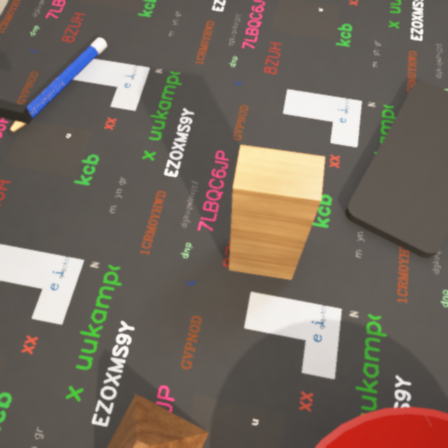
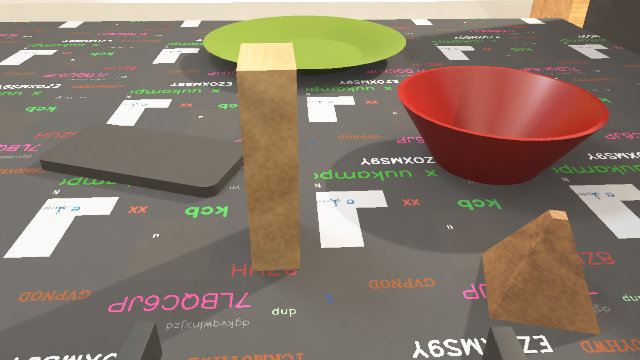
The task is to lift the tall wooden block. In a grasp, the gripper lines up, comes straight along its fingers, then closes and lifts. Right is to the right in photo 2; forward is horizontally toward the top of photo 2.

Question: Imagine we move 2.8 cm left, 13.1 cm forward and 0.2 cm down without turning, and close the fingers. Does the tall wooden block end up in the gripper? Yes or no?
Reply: No
